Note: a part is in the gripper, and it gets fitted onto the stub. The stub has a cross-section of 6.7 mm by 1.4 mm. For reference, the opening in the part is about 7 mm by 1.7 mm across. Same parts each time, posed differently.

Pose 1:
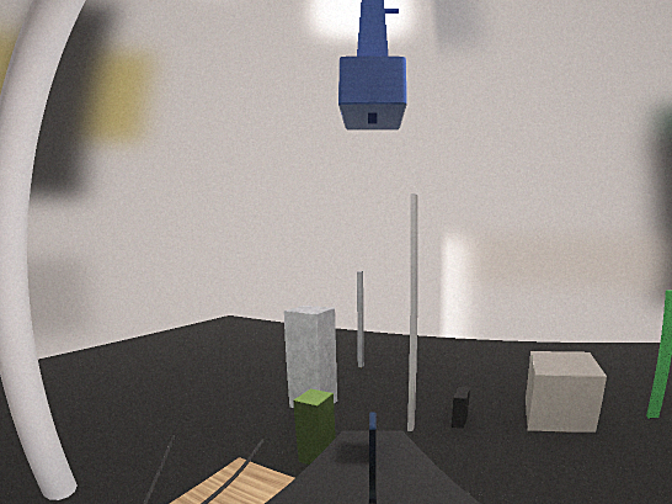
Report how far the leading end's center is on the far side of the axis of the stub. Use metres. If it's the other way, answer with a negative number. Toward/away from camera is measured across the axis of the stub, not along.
0.0000
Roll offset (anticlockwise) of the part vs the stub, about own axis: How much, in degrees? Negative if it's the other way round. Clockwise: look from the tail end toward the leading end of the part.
0
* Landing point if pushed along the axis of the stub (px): (372, 419)

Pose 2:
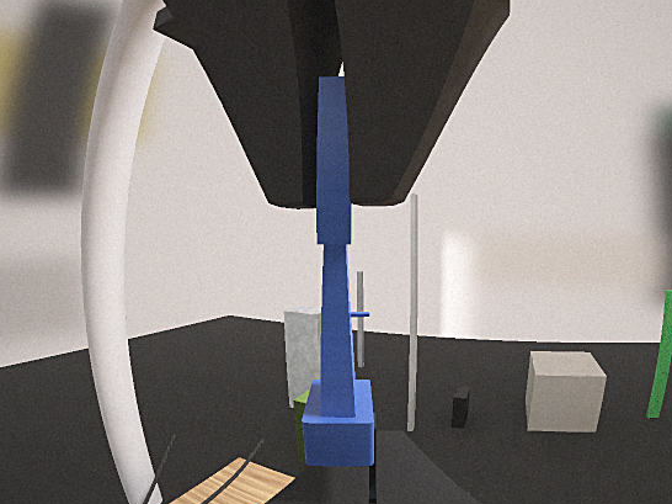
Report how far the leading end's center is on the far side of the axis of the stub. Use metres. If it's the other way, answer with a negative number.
-0.0078
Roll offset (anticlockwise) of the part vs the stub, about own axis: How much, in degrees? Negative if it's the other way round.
+3
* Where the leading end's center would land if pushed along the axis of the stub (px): (341, 440)

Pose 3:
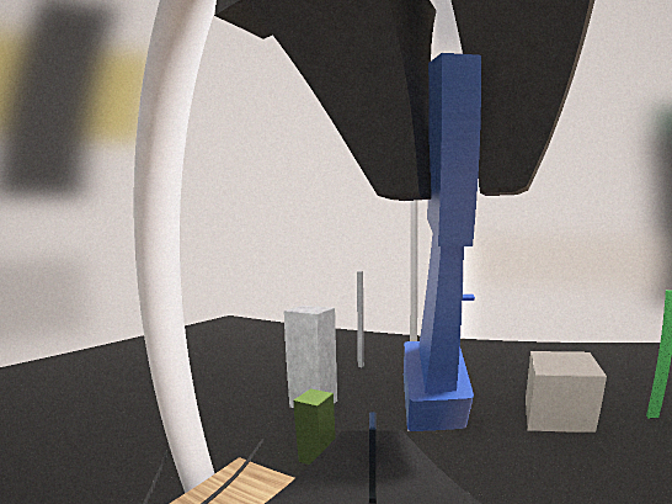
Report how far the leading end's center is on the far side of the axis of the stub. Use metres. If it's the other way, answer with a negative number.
+0.0016
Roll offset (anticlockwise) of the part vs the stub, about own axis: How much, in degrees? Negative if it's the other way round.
-1
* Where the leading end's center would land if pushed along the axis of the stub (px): (431, 416)
